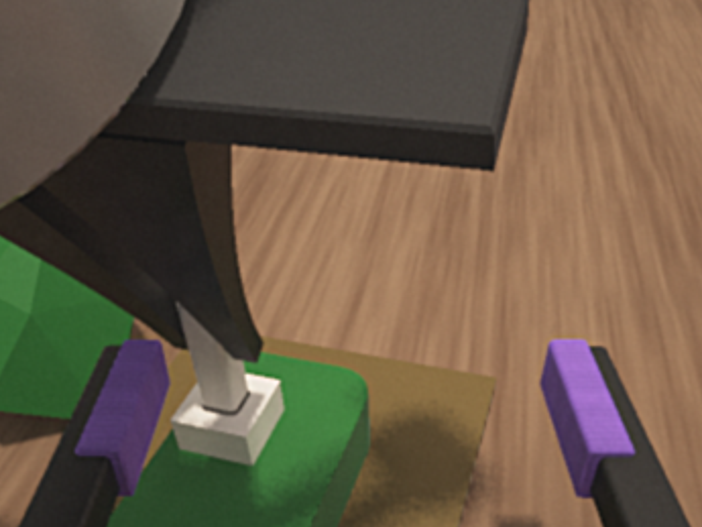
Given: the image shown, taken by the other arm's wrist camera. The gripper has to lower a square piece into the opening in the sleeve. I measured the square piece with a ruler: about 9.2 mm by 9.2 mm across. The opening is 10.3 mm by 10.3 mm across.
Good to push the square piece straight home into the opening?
Yes. It's lined up and straight, so guide it straight in.

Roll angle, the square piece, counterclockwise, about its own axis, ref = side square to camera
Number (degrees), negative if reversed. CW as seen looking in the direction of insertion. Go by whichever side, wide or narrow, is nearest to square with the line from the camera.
-34.8
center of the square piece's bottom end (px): [226, 395]
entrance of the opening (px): [226, 400]
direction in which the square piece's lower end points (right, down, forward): [0.04, 0.73, 0.69]
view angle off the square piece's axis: 47.8 deg
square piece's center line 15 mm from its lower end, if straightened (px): [215, 349]
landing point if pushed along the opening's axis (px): [227, 400]
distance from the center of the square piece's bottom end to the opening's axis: 0 mm
